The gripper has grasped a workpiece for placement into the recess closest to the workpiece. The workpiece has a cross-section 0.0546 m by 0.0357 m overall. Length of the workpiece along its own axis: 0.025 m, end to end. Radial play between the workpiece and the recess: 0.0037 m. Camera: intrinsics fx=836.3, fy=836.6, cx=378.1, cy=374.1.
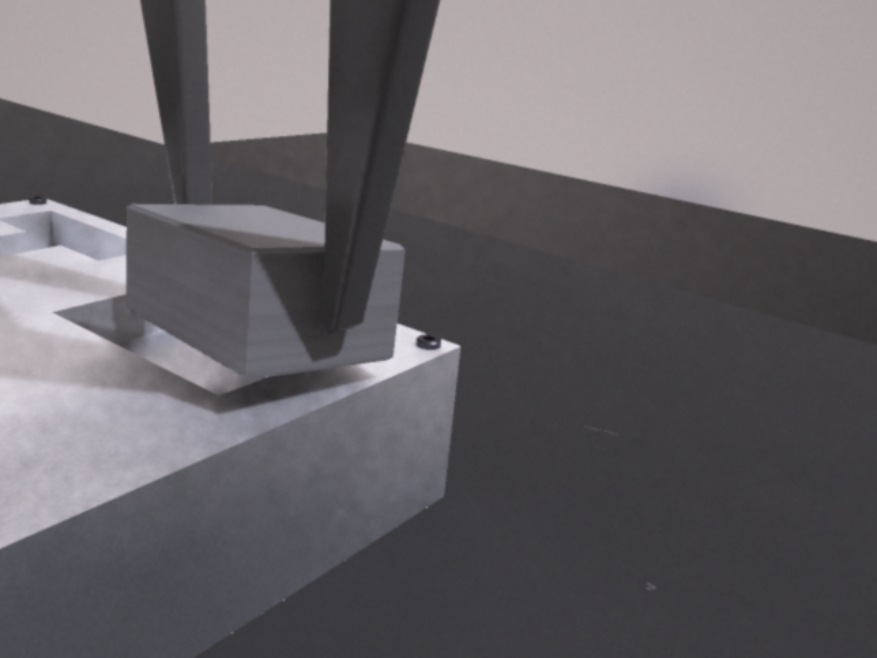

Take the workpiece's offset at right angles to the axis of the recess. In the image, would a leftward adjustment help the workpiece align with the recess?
Yes
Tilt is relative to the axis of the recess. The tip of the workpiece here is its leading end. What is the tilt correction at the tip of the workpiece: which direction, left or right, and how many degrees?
Right, 3°
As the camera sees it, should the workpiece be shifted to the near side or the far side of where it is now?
the far side
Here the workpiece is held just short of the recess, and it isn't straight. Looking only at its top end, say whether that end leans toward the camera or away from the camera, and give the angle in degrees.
Away from the camera, 6°
